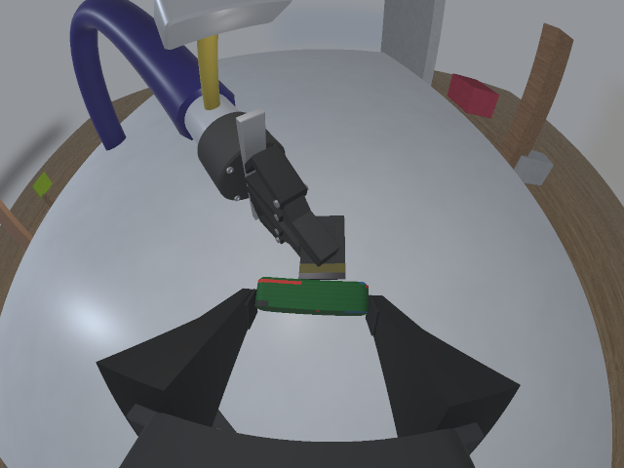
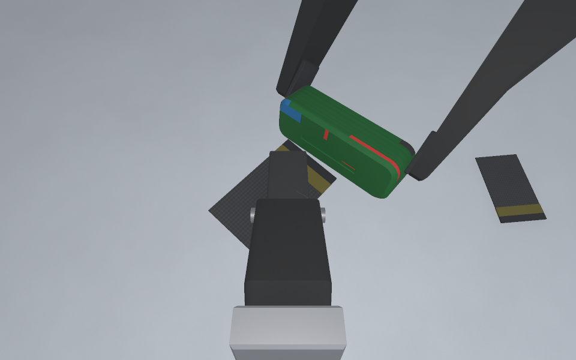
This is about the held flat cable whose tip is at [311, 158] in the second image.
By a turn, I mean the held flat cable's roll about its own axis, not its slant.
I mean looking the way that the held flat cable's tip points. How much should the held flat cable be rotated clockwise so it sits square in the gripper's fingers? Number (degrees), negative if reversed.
-14
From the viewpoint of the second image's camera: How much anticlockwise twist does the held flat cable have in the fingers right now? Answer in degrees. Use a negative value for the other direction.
-14
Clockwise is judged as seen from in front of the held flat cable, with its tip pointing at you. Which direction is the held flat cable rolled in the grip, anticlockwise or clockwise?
Anticlockwise
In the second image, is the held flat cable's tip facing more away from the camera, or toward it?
Away
